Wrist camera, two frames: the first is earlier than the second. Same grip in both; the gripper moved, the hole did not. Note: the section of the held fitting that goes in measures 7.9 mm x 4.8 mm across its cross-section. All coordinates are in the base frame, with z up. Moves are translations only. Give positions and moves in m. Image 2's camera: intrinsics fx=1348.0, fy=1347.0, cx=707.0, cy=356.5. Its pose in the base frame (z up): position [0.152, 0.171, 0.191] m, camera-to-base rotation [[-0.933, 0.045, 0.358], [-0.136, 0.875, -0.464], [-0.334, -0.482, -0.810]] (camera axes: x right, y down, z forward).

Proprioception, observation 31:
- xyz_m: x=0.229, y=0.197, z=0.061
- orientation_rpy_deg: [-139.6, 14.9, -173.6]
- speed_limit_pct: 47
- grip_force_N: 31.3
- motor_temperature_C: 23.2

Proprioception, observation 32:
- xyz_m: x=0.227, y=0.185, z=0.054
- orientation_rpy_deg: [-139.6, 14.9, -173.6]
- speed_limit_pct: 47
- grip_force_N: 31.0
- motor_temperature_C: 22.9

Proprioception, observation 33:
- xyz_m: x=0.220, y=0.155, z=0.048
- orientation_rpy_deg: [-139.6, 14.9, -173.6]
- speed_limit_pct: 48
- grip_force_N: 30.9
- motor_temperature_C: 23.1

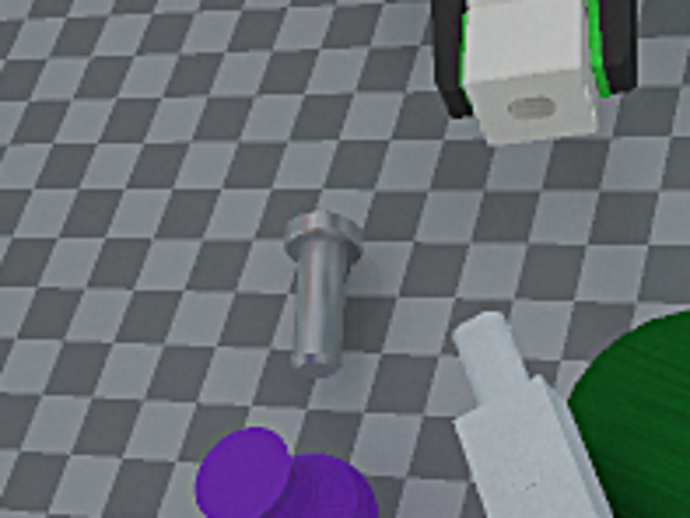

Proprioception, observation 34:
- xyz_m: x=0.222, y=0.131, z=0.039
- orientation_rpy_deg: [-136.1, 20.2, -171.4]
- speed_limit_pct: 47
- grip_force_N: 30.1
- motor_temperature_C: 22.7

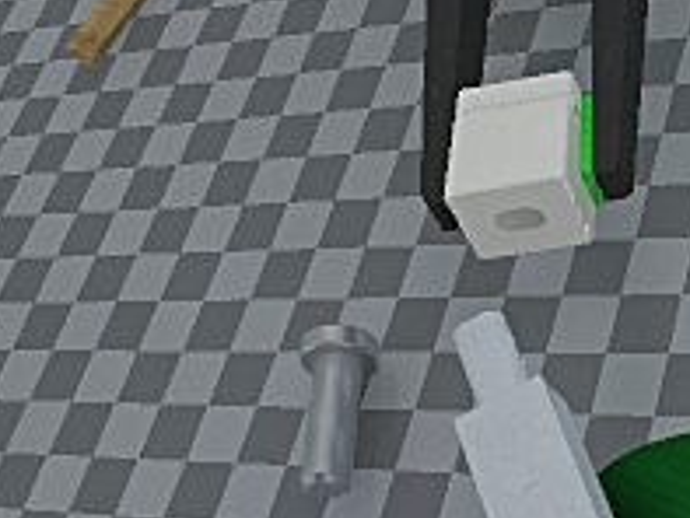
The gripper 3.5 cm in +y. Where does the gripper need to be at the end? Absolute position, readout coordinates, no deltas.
x=0.222, y=0.166, z=0.039

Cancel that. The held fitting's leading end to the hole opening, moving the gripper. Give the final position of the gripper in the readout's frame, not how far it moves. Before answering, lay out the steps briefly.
Now at x=0.222, y=0.131, z=0.039
Move by x=0.001, y=-0.022, z=-0.005
x: 0.222 + 0.001 = 0.223
y: 0.131 - 0.022 = 0.109
z: 0.039 - 0.005 = 0.034
Final answer: x=0.223, y=0.109, z=0.034

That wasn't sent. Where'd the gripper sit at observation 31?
x=0.229, y=0.197, z=0.061
